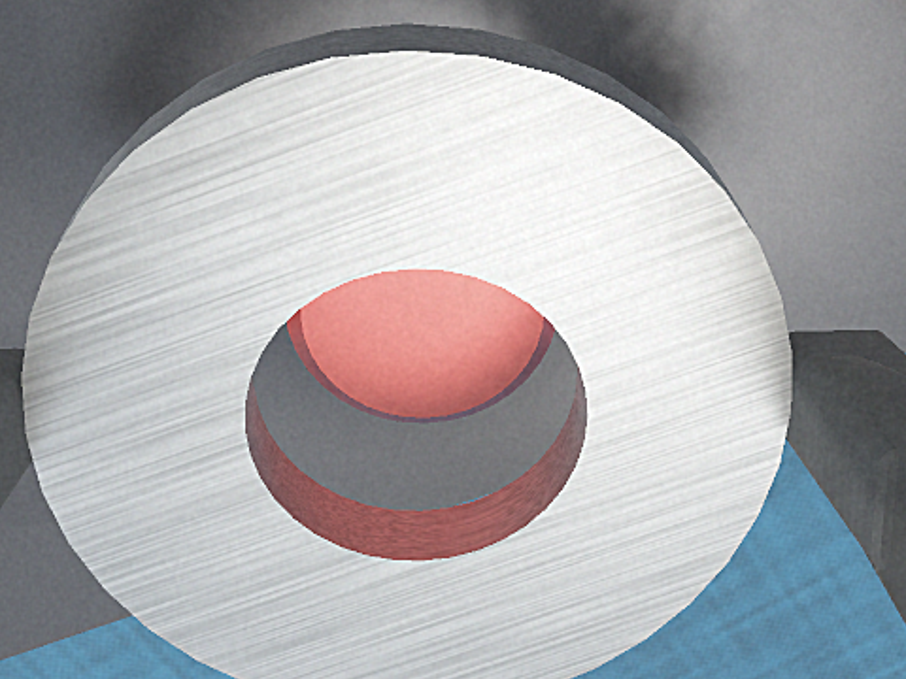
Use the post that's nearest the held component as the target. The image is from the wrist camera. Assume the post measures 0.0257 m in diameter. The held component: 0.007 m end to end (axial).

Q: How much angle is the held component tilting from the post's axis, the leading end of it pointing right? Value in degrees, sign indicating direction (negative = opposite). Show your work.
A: Leading end at (417, 377)
10 mm back along its center line: (418, 440)
If it were straight, that would be at (418, 440)
The difference has a component of 0.1 px left
At about 12.77 px/mm, that's 0.1 / 12.77 = 0.0 mm
Its back end leans asin(0.0 / 10) = 0° that way
Answer: 0
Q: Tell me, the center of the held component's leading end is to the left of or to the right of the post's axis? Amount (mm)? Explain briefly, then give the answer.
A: Leading end at (417, 377), post at (423, 313)
Gap along the axis ≈ 11.9 mm
Pushed straight on, it lands at (416, 314)
Its miss has a component of 7.4 px left
Scale that way ≈ 10.85 px/mm
Offset = 7.4 / 10.85 = 0.7 mm
Answer: 0.7 mm left
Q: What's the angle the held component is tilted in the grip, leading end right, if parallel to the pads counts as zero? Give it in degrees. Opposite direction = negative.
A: 0
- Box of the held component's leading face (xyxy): [46, 23, 768, 656]
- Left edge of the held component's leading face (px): (48, 388)
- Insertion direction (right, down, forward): [-0.10, -0.46, 0.88]
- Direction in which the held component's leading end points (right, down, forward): [-0.09, -0.46, 0.88]
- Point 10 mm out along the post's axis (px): (425, 366)
